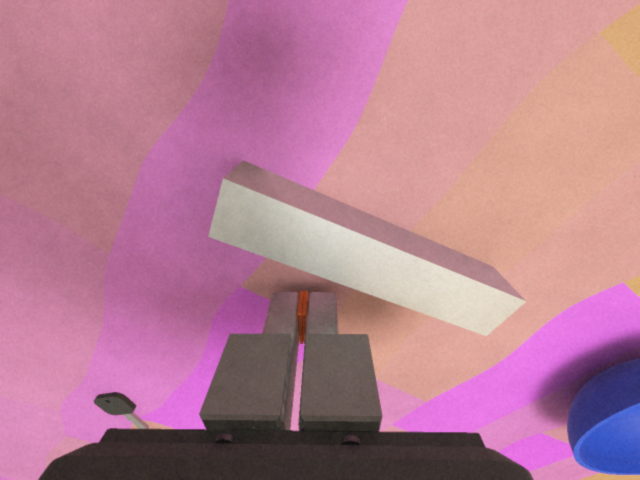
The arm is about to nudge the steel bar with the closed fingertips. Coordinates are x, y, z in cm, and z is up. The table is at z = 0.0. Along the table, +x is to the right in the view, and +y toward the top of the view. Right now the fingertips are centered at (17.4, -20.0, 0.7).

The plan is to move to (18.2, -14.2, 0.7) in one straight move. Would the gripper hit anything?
Yes.

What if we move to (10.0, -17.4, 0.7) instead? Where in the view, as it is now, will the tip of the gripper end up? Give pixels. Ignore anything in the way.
(143, 263)

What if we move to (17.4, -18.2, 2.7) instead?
(300, 308)

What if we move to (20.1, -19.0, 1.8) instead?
(363, 307)

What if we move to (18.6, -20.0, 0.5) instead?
(328, 303)
